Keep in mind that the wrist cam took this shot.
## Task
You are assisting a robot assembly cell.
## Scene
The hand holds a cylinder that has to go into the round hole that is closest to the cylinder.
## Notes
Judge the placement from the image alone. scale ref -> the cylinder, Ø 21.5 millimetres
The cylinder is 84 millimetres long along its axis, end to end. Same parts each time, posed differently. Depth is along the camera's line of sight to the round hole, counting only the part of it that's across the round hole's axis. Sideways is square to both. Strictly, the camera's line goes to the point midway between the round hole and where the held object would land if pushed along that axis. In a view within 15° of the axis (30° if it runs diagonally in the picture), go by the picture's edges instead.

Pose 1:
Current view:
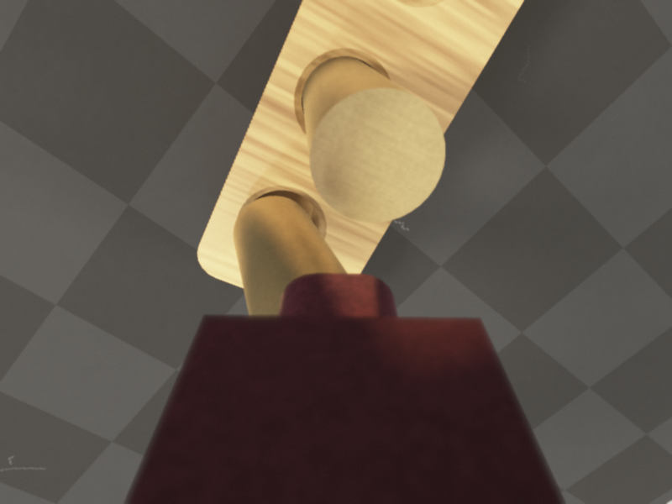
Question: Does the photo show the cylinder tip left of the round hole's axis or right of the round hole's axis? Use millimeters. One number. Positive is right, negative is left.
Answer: -2.3
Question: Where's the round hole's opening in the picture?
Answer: (281, 228)
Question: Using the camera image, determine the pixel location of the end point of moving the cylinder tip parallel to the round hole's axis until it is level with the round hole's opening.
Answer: (274, 222)

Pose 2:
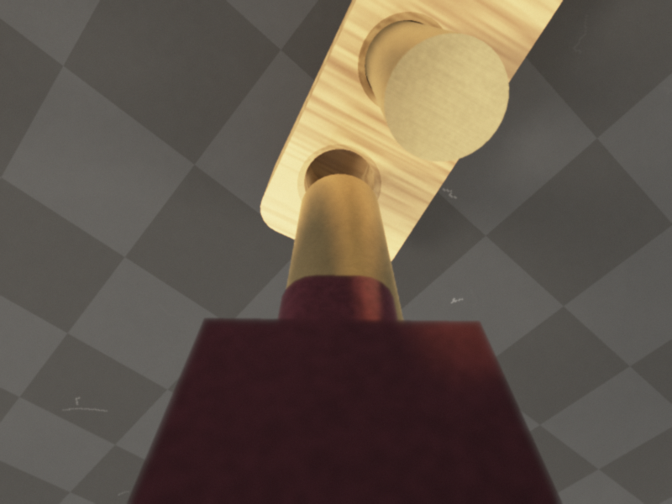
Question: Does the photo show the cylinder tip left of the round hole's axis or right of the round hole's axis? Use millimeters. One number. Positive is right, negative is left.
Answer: 0.0
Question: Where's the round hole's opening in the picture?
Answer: (339, 185)
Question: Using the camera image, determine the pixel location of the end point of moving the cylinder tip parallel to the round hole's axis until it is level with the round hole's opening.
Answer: (339, 185)

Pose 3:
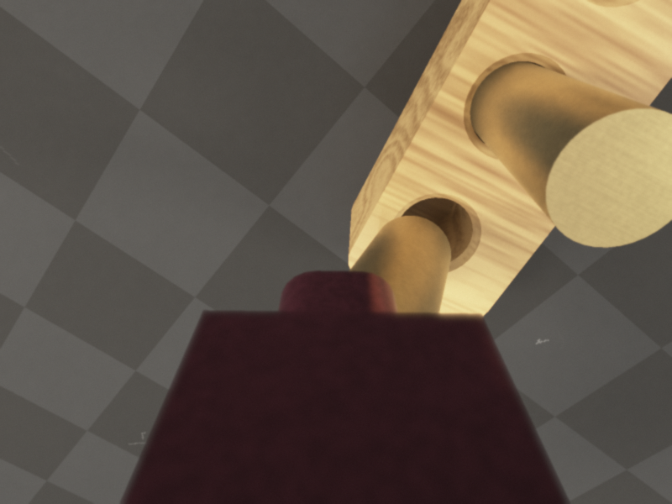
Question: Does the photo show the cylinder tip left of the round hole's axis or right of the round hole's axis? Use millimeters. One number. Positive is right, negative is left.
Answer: -7.6
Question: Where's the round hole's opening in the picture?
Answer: (434, 236)
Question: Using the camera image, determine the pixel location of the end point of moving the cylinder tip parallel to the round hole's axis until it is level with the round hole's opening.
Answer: (408, 240)

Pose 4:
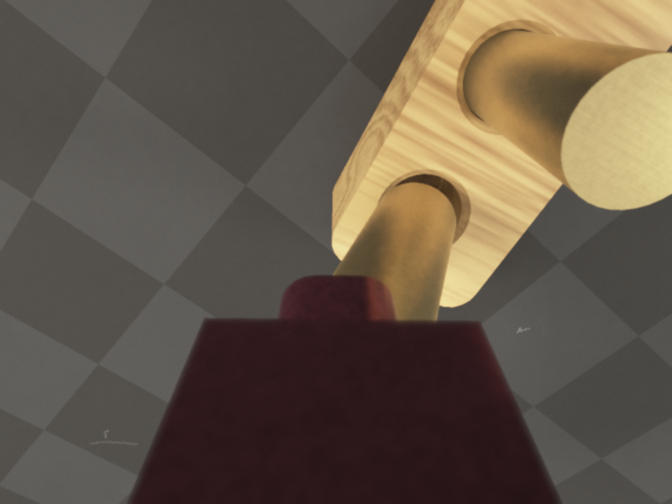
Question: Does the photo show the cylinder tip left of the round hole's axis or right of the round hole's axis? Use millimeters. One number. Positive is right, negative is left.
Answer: -2.7
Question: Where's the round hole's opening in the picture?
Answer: (422, 214)
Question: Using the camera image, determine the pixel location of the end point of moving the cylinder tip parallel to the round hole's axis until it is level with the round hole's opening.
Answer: (412, 215)

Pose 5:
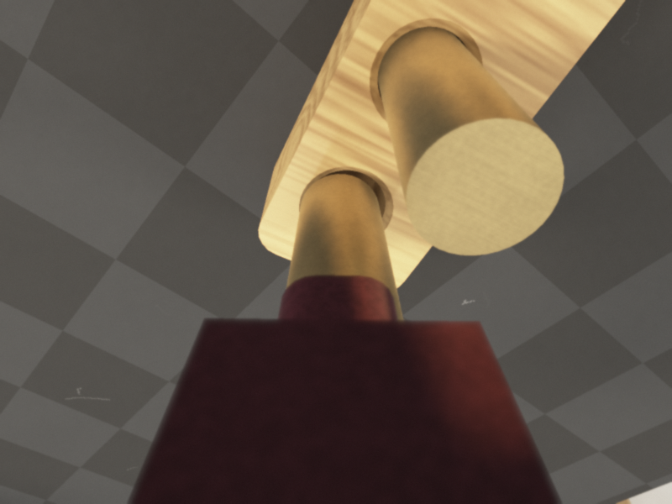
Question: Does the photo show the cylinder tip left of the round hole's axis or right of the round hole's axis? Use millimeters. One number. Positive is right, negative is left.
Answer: -1.8
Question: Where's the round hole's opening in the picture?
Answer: (346, 209)
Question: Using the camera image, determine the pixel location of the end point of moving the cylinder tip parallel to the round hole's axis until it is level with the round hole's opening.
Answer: (339, 207)

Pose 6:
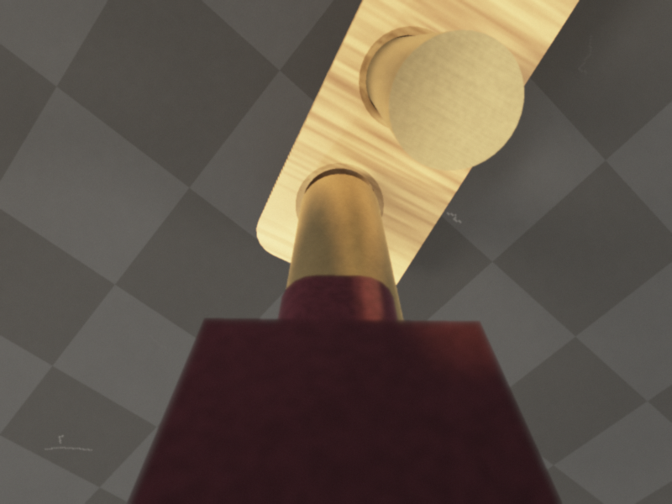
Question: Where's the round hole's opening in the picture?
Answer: (339, 206)
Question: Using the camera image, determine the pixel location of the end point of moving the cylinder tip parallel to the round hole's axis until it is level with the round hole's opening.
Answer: (339, 199)

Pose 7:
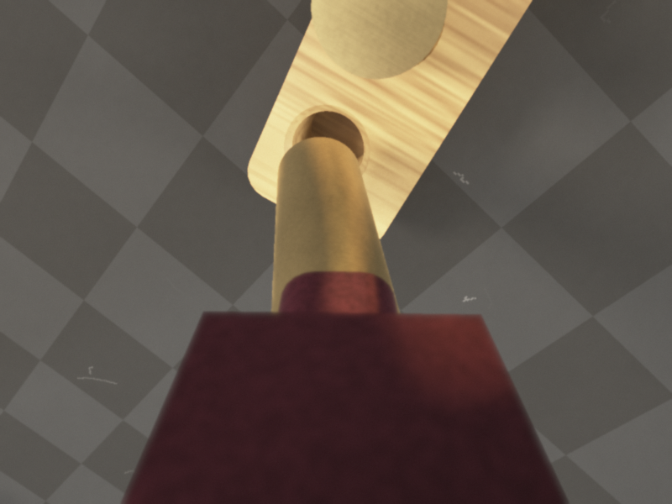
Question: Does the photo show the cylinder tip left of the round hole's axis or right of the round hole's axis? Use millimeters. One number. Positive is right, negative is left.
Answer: 1.8
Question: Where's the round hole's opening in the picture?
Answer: (326, 150)
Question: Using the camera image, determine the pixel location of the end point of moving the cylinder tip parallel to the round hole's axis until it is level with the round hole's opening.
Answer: (332, 157)

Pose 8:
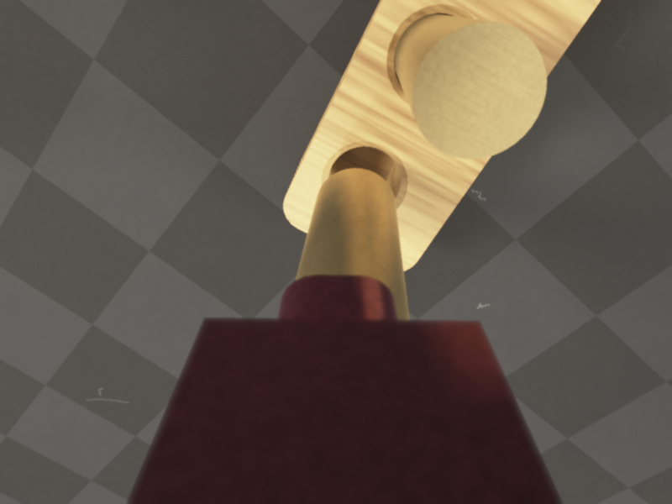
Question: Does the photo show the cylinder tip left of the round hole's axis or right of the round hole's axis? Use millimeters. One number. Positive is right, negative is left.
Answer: -2.2
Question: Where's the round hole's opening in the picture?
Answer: (364, 184)
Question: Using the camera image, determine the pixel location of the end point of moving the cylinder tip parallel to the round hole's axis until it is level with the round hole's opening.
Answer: (356, 184)
